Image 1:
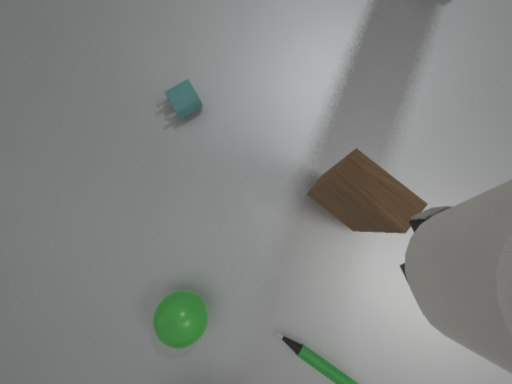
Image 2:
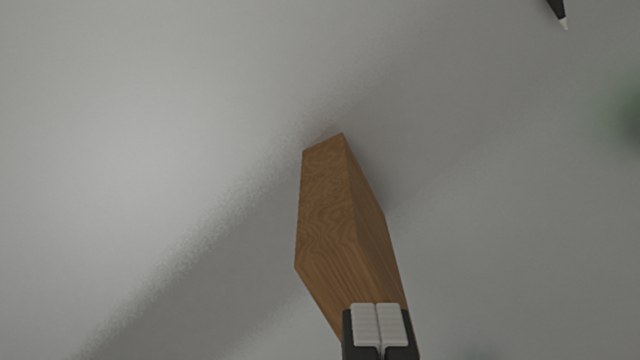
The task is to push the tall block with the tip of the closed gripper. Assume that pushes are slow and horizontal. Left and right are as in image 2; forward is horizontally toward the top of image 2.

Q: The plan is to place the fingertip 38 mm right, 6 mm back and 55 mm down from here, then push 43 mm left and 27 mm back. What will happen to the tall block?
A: It starts to tip over.
